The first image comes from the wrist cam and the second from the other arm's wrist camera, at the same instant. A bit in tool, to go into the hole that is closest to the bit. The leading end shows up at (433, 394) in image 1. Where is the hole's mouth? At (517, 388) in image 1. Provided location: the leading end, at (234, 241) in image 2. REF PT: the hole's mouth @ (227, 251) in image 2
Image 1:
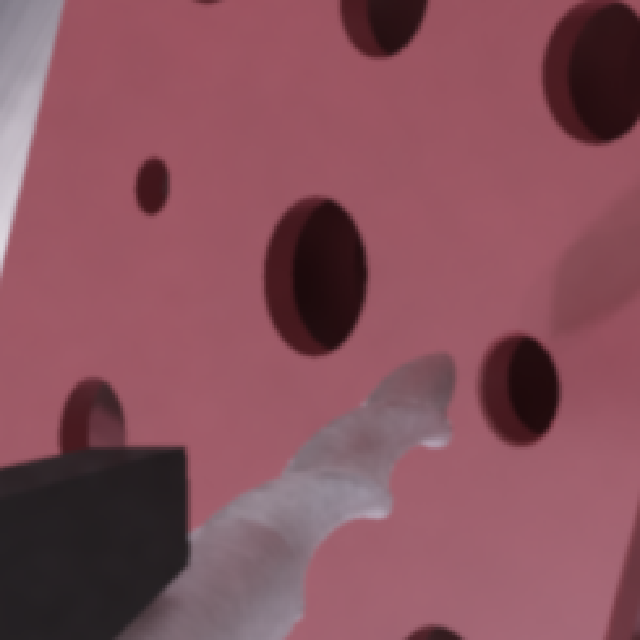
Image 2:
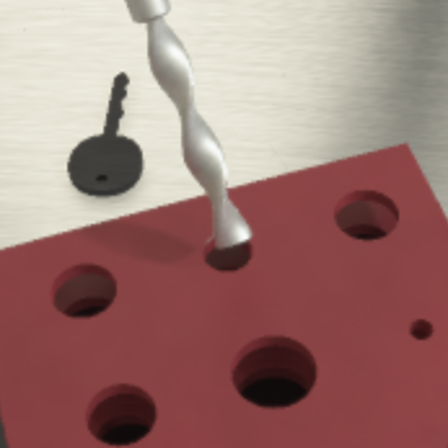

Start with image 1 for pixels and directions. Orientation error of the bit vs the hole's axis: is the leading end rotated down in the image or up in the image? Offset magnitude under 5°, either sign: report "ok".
up
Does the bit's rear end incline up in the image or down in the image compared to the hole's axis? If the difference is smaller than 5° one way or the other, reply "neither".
down
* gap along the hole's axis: 9.3 mm
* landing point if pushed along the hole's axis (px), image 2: (235, 262)
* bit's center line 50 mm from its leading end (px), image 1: (290, 533)
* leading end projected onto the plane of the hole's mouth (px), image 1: (491, 382)
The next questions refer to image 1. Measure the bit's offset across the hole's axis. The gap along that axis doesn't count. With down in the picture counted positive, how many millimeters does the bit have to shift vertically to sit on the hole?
1.3 mm
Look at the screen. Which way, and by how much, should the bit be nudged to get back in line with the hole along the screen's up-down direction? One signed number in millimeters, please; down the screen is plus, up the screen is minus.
+1.3 mm
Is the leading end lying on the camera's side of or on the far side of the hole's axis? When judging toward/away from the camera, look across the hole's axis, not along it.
far side
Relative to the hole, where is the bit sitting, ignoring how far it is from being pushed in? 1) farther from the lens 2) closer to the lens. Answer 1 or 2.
1
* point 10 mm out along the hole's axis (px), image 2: (225, 228)
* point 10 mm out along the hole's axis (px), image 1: (454, 401)
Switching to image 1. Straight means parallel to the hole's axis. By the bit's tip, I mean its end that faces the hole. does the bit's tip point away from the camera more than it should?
yes
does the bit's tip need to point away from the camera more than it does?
no
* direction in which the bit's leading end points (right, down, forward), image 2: [0.32, 0.85, 0.41]
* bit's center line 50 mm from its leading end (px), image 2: (169, 61)
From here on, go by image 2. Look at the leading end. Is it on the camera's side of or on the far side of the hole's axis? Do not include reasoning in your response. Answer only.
camera's side
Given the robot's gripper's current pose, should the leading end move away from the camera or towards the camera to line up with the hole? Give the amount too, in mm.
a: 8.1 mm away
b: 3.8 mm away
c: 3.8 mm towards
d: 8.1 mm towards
b
